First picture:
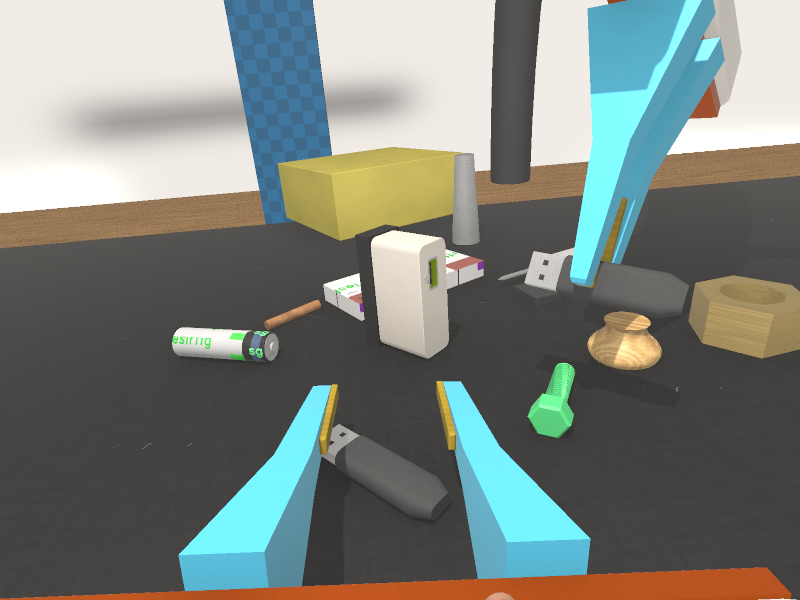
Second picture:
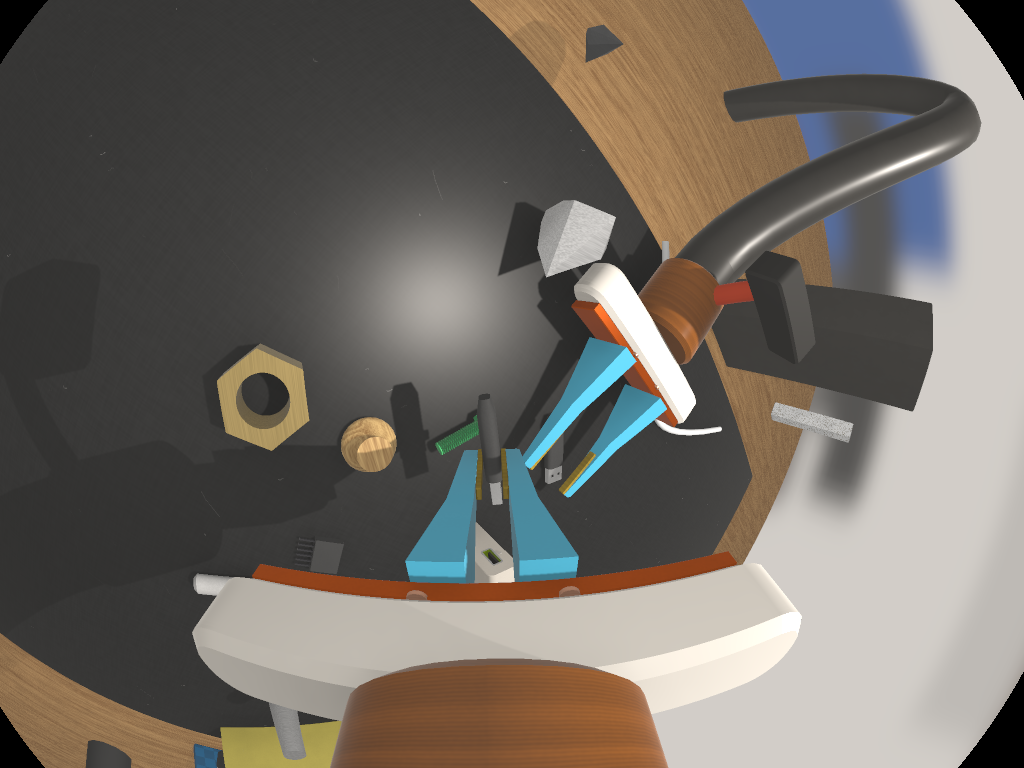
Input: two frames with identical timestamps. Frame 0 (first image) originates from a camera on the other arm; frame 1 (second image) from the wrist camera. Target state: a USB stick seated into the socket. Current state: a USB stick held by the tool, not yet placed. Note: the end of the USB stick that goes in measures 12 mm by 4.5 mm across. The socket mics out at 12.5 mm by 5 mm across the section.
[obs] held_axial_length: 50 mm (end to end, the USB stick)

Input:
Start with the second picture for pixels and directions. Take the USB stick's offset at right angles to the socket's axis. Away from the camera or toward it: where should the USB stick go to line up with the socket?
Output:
Away from it
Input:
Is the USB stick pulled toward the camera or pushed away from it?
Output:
pulled
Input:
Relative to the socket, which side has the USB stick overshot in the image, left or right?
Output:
Right
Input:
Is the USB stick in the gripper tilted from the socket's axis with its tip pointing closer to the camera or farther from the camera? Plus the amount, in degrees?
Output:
Closer, 1°
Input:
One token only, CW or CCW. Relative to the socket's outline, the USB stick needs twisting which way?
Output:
CCW
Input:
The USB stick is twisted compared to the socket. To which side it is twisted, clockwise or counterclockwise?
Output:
Clockwise
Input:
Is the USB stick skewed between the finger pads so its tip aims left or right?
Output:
Right
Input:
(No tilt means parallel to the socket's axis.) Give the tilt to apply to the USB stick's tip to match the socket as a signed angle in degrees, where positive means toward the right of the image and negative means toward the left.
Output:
-3°
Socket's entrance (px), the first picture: [433, 273]
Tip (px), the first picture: [530, 268]
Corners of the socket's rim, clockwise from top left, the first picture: [428, 261], [436, 257], [437, 285], [430, 288]
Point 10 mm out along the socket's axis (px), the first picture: [452, 277]
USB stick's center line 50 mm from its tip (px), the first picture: [685, 300]
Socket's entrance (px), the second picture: [491, 556]
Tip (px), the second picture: [497, 497]
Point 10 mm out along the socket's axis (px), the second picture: [490, 543]
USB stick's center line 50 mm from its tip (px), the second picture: [484, 396]
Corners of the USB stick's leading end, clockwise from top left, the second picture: [492, 491], [501, 491], [502, 504], [492, 505]
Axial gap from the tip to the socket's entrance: 45.2 mm
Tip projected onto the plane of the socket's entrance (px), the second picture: [502, 566]
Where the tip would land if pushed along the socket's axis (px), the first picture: [431, 250]
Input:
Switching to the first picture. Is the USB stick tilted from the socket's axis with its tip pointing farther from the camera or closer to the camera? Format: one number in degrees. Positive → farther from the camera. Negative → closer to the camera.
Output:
-3
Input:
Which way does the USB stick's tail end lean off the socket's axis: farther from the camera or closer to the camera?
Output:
Farther
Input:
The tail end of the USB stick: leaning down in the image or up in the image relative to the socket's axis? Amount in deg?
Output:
Down, 1°
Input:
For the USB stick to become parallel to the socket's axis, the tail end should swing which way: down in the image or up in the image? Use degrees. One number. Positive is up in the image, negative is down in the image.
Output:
+1
